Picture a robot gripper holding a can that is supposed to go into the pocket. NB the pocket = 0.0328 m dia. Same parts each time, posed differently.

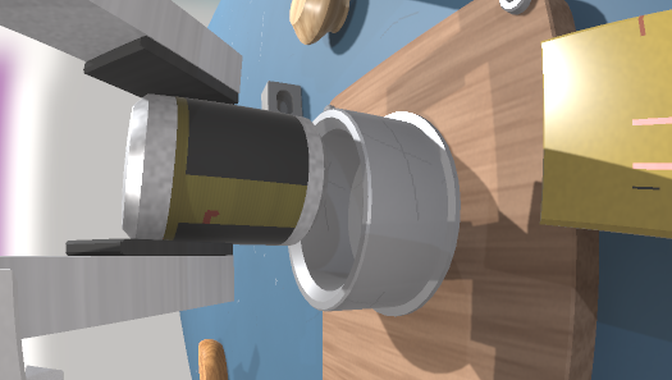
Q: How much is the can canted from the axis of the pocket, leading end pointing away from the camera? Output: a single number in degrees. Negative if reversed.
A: 6
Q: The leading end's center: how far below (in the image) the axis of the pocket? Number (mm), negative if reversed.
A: -5
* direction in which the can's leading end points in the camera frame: [0.84, 0.01, 0.55]

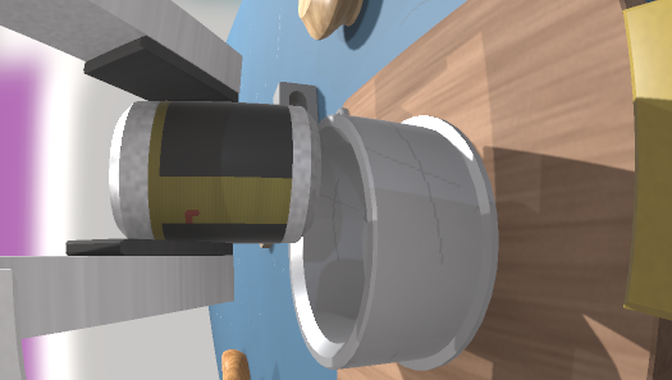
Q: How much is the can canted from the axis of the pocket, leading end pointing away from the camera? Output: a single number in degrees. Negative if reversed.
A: -4
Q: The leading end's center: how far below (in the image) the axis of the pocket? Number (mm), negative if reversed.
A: -11
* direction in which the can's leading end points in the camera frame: [0.95, 0.00, 0.31]

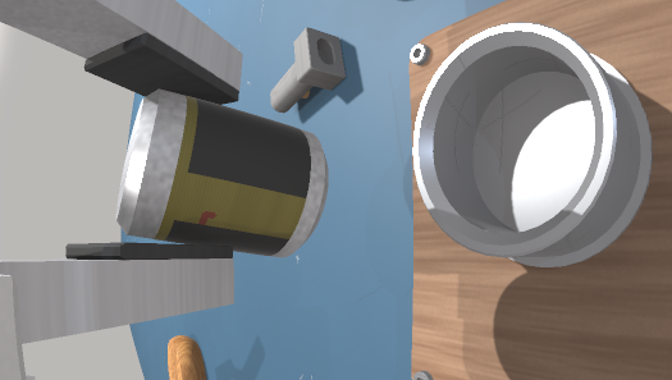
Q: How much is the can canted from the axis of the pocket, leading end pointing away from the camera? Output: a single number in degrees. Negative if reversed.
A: -3
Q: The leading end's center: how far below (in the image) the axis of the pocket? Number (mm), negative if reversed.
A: 17
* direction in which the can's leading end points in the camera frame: [0.81, 0.13, 0.57]

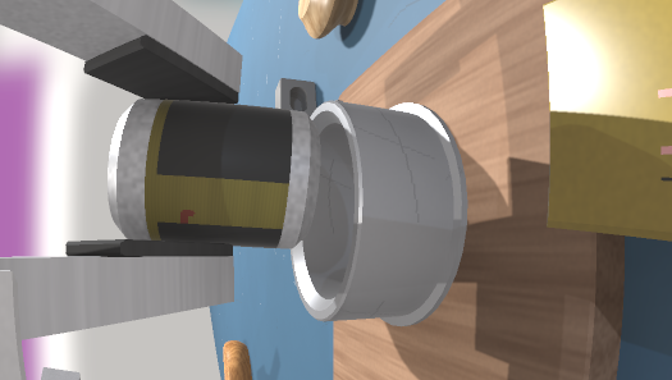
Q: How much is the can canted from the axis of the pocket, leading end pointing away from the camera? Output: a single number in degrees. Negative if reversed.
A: -6
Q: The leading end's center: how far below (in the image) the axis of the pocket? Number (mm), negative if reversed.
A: -5
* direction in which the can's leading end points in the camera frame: [0.96, 0.05, 0.29]

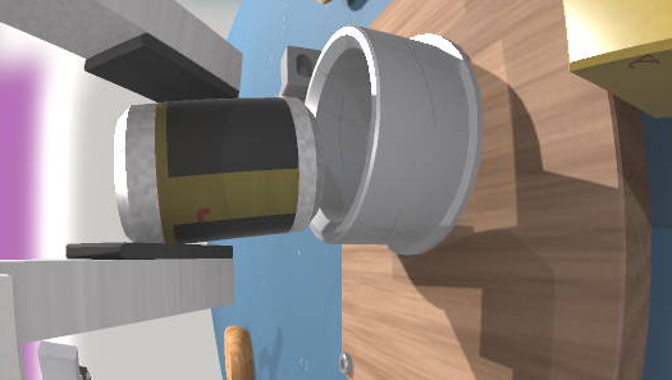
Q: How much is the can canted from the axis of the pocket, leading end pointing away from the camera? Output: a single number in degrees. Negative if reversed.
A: 2
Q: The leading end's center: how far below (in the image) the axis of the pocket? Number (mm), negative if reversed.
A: 6
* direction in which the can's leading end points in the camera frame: [0.92, -0.11, 0.37]

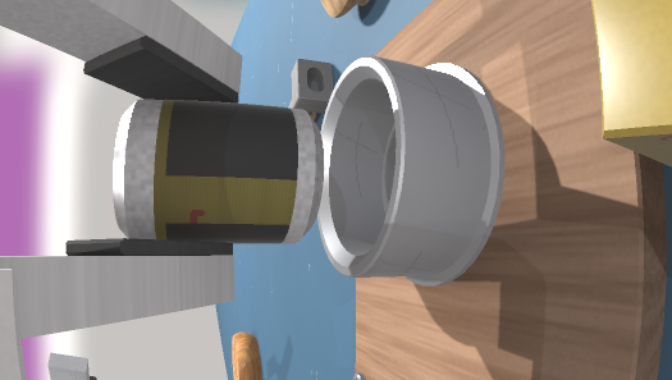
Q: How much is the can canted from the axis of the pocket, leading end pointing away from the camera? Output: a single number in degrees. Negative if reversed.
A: 1
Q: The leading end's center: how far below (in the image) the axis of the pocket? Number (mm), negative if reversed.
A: 3
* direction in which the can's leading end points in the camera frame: [0.93, 0.00, 0.37]

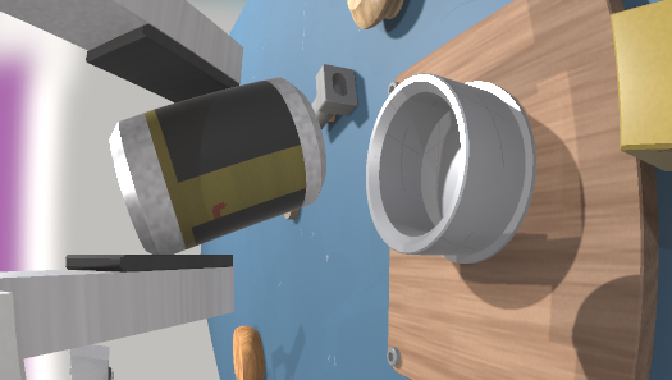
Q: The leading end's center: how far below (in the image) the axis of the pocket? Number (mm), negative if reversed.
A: -2
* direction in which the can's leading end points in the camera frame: [0.86, -0.35, 0.37]

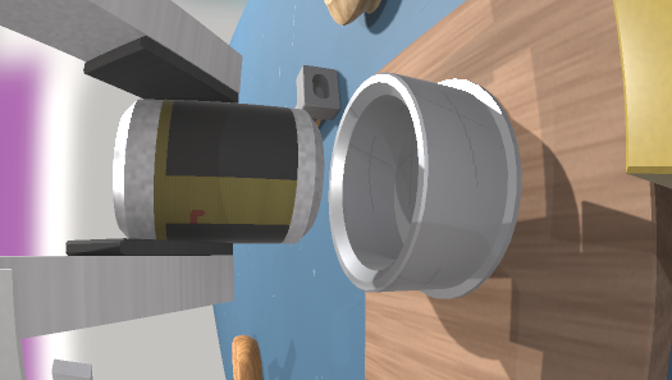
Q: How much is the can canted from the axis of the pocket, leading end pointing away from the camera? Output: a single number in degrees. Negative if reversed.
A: 0
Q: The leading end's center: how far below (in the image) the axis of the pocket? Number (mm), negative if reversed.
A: 0
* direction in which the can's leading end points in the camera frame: [0.93, 0.00, 0.37]
